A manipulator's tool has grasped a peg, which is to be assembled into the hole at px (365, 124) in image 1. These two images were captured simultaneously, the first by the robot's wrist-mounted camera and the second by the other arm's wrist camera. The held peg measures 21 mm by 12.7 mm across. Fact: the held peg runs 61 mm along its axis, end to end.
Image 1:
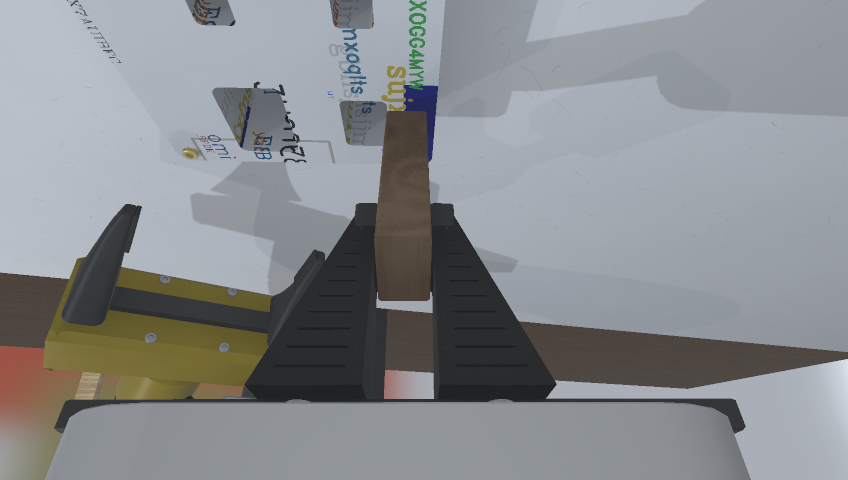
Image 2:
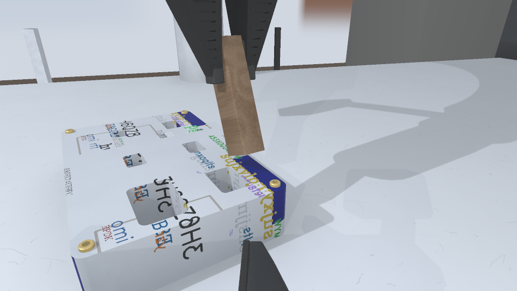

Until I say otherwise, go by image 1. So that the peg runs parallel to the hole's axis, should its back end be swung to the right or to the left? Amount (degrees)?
Right, 1°
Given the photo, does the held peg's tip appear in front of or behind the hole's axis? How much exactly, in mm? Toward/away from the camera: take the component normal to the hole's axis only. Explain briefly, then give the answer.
Image 1: tip at (406, 140), hole at (365, 124)
Image 2: tip at (246, 153), hole at (226, 178)
Let g be the gap along the axis, d the offset away from image 1's camera, and s the offset to the right in image 1
s ≈ 14.1 mm
In image 1 it looks 3.7 mm out along the axis: 0.78 g + 0.63 d - 0.03 s = 3.7
In image 2 it looks 13.5 mm out along the axis: 0.86 g - 0.47 d + 0.18 s = 13.5
Solving: g = 9.7 mm, d = -5.5 mm
So: In front, 5.5 mm
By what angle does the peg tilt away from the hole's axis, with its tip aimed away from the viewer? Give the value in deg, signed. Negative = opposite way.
24
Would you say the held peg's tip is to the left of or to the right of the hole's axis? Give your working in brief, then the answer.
Tip at (406, 140), hole at (365, 124)
Gap along the axis ≈ 9.7 mm
Pushed straight in, it lands at (407, 117)
Its miss has a component of 41.3 px to the right
Scale that way ≈ 2.93 px/mm
Offset = 41.3 / 2.93 = 14.1 mm
So: Right
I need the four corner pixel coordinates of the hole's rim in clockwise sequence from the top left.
(338, 100), (386, 101), (389, 146), (346, 145)
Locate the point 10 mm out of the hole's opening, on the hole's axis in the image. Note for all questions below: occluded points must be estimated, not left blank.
(363, 148)
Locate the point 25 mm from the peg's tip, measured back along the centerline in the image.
(405, 183)
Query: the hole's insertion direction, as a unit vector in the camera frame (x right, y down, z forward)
[0.01, -0.90, 0.44]
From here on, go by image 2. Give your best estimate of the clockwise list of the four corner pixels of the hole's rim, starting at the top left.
(204, 173), (229, 166), (250, 185), (223, 193)
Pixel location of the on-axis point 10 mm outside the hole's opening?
(225, 162)
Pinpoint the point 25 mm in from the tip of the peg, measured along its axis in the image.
(236, 108)
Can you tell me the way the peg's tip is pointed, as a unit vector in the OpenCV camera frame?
[0.20, 0.98, 0.06]
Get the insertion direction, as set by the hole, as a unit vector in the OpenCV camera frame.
[0.00, 0.91, 0.41]
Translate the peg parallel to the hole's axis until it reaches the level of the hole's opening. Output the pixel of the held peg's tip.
(246, 168)
